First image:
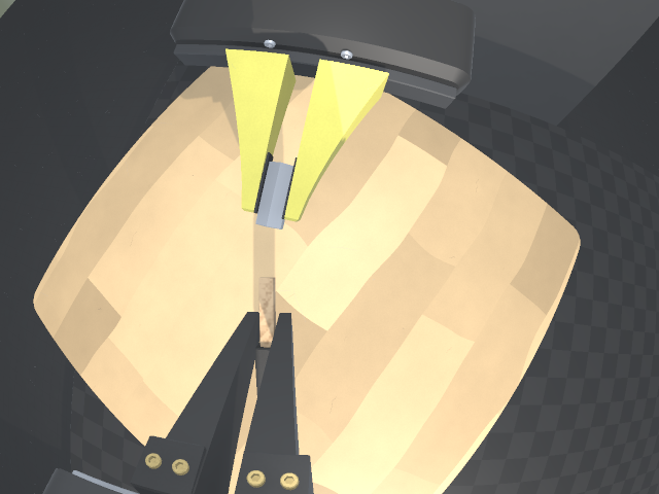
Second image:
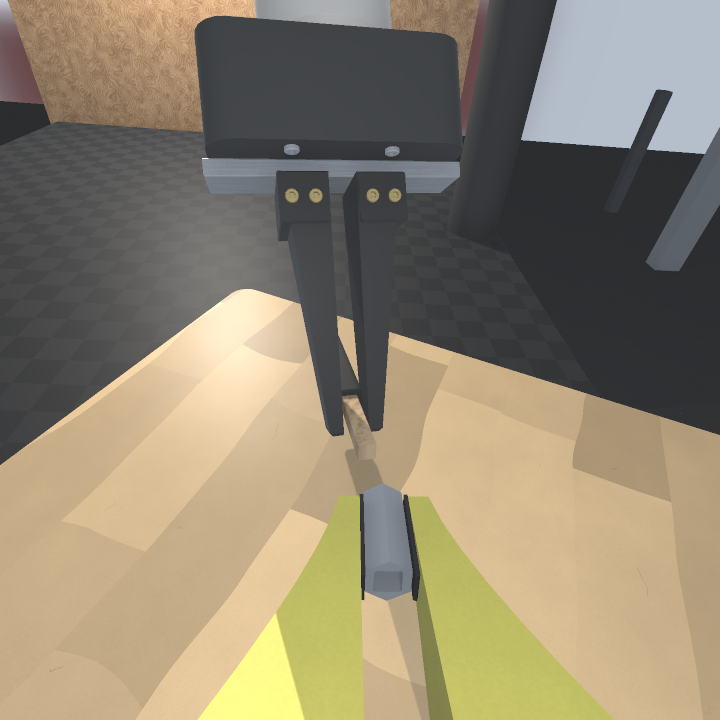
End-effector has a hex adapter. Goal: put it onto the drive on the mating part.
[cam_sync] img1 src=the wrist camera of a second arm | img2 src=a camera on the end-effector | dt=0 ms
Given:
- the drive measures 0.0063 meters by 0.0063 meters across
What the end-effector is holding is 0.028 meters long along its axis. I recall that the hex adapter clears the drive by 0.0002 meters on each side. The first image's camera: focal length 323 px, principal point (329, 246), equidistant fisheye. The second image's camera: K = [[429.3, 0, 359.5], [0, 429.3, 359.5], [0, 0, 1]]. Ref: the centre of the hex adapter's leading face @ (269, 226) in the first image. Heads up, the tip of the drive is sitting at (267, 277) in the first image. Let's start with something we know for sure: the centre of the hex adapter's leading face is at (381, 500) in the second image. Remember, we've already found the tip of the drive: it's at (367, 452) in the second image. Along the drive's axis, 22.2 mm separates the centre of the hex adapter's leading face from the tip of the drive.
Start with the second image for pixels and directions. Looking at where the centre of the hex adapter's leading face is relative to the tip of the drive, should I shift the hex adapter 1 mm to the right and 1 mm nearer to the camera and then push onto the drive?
No. That move goes the wrong way. Tilt the hex adapter's tail end 10° to the right and 9° further from the camera, pivoting on its leading end. Shift the hex adapter 1 mm to the right and 1 mm further from the camera. Then guide it straight on.
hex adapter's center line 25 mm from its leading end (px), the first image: (281, 170)
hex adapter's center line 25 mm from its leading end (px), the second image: (387, 572)
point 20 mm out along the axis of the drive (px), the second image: (383, 496)
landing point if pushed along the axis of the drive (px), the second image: (364, 450)
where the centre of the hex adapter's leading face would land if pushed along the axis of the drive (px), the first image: (269, 277)

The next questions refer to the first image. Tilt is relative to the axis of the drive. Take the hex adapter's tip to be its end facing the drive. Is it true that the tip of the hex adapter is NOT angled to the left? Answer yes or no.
no

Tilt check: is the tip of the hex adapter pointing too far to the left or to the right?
left
